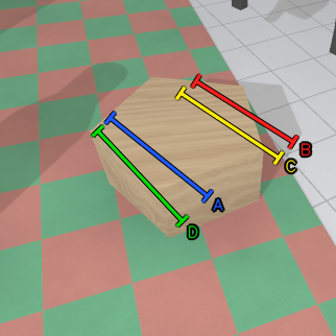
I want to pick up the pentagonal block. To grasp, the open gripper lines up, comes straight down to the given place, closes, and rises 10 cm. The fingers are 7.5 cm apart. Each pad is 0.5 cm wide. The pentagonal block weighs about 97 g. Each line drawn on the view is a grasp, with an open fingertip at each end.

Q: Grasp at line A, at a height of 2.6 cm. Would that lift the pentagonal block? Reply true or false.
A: true
